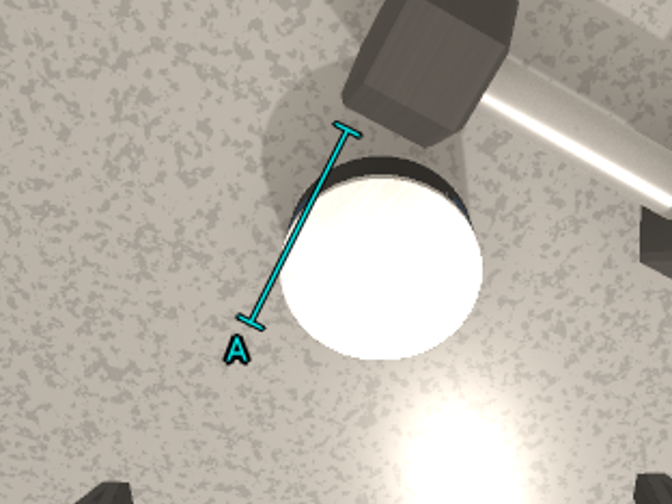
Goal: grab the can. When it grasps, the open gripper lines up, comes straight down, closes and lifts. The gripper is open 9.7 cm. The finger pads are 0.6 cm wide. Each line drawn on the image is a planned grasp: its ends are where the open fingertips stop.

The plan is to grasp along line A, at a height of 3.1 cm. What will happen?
It slips out as the fingers close.
